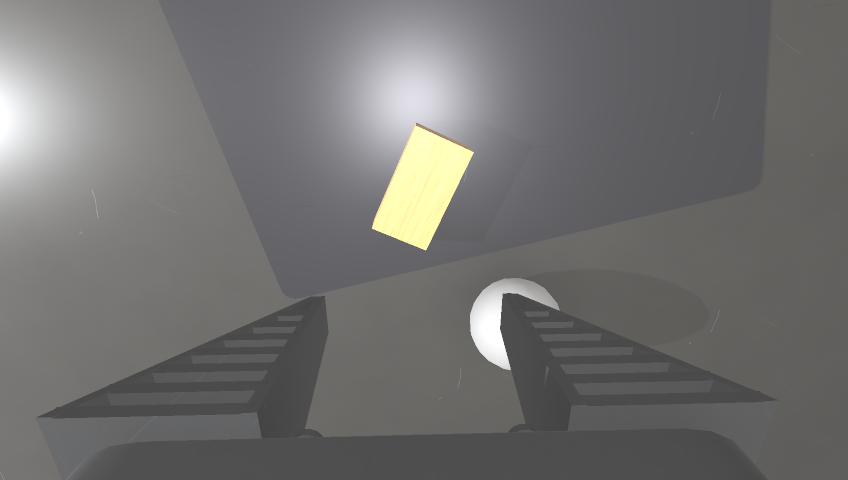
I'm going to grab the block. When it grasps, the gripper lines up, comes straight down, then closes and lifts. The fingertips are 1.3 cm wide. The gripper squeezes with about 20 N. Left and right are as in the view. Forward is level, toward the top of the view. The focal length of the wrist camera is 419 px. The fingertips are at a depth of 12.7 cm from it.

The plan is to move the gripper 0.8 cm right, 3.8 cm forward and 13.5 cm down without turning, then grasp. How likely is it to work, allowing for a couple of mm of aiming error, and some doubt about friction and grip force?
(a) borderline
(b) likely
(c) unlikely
c

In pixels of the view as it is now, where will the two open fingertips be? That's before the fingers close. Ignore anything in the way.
[379, 130] and [472, 129]
